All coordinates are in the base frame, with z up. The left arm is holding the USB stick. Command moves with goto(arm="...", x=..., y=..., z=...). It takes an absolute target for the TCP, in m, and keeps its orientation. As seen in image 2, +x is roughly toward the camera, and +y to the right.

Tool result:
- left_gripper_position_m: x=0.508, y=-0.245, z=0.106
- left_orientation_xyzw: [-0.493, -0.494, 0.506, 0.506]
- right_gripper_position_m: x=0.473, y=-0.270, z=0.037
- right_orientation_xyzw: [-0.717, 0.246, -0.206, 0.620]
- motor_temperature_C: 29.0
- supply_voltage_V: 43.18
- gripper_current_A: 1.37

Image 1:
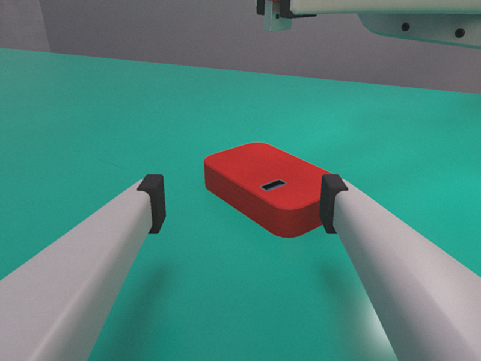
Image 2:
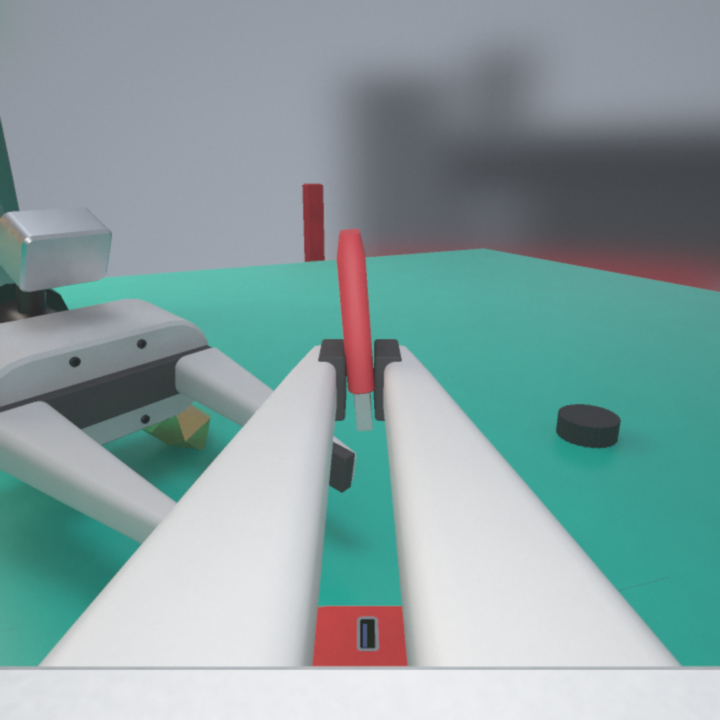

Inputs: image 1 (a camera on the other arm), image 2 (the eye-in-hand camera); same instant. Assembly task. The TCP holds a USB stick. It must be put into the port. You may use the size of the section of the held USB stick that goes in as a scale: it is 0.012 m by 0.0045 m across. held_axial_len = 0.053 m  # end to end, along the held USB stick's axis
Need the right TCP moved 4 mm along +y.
goto(arm="right", x=0.473, y=-0.266, z=0.037)
